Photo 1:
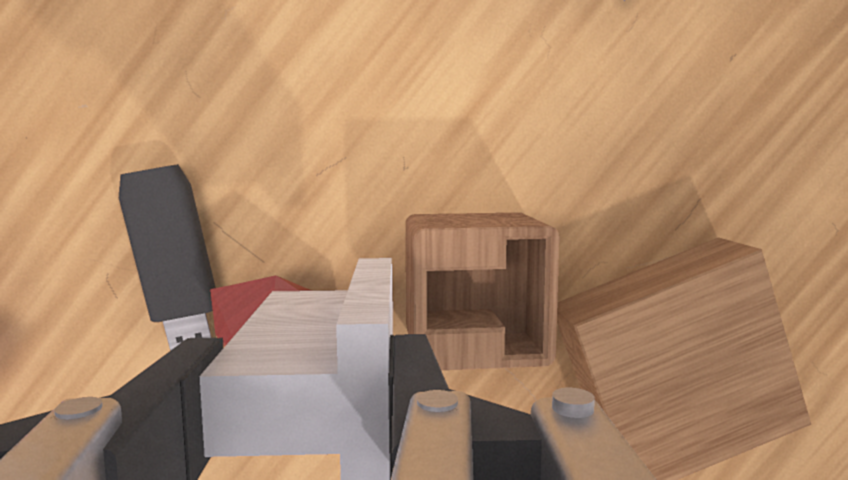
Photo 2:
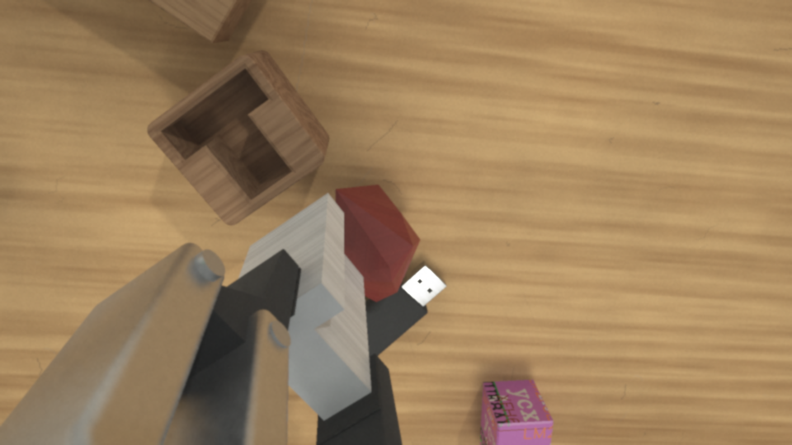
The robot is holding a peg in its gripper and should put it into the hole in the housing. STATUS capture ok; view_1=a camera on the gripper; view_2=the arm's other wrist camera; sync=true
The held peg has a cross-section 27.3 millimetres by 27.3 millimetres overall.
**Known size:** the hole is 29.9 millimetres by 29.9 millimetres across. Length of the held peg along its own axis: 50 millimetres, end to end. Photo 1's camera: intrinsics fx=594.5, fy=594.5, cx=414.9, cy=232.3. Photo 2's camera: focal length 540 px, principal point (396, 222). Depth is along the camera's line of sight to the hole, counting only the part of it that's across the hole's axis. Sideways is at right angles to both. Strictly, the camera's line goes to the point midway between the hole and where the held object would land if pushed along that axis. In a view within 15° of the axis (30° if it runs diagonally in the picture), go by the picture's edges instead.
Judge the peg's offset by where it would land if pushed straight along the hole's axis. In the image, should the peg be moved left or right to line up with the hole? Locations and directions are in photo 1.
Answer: Right
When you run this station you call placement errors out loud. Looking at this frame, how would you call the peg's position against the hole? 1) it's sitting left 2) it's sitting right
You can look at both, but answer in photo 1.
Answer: 1
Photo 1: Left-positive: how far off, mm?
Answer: 36 mm
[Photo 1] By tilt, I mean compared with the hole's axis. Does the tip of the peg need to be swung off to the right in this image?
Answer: No.
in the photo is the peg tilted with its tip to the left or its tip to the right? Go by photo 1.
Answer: right
